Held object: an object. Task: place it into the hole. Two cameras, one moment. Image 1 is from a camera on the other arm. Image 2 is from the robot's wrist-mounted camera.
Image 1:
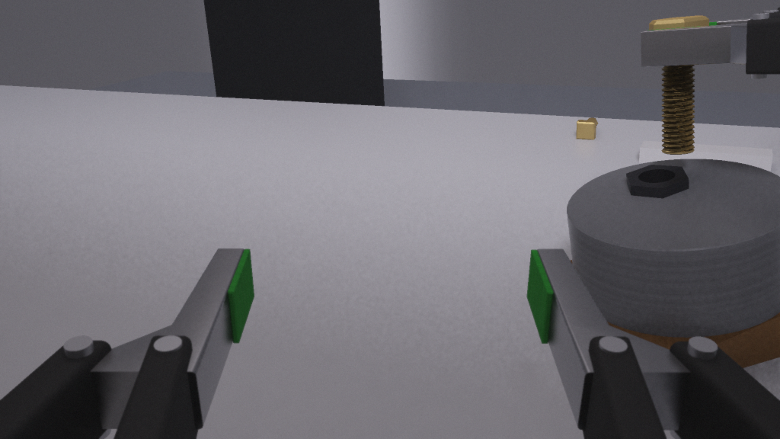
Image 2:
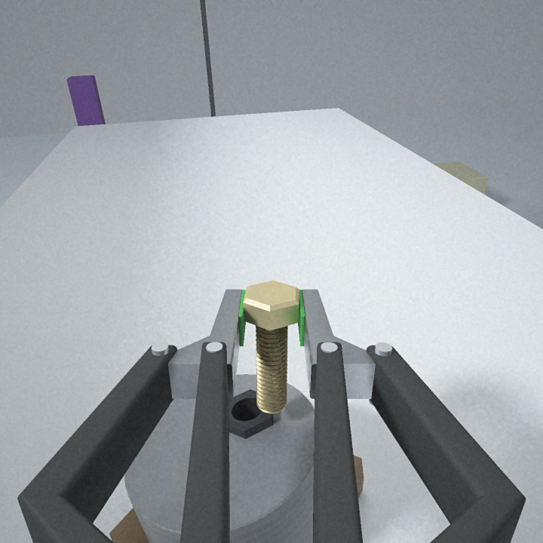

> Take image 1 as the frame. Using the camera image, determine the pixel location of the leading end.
(678, 151)
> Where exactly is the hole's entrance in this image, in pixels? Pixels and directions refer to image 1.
(656, 175)
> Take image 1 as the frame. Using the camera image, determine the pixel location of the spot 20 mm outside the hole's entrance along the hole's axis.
(653, 125)
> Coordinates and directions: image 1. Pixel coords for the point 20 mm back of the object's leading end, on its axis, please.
(678, 99)
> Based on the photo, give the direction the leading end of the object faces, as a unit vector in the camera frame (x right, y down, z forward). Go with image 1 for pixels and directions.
[0.11, 0.96, 0.27]
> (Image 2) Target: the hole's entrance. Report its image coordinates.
(247, 409)
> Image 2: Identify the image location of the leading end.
(271, 403)
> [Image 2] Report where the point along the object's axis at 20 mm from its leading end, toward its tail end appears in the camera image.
(271, 362)
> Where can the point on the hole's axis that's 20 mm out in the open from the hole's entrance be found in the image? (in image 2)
(237, 370)
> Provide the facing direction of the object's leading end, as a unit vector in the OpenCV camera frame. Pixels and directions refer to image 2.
[0.00, 0.90, 0.43]
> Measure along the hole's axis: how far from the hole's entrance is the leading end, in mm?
5.6 mm
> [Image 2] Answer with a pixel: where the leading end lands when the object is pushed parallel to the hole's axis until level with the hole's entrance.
(274, 414)
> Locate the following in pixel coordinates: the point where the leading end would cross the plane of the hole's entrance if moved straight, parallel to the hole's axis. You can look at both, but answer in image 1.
(678, 165)
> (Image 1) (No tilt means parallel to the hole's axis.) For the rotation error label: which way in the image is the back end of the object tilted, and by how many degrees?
Right, 2°
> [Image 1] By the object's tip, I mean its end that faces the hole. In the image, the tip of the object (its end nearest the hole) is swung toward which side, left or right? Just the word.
left
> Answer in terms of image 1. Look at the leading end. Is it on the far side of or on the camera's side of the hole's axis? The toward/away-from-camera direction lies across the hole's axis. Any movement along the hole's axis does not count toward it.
Far side
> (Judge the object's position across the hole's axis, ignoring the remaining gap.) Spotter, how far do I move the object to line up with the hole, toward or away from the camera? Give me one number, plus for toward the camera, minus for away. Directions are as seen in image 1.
+9.2 mm
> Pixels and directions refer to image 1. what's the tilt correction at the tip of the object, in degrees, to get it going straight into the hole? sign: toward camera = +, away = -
-9°
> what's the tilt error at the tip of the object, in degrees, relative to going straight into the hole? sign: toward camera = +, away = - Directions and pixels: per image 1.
+9°
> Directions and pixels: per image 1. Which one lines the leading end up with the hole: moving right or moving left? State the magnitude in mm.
8.0 mm left
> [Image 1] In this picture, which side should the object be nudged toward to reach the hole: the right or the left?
It should be nudged toward the left.
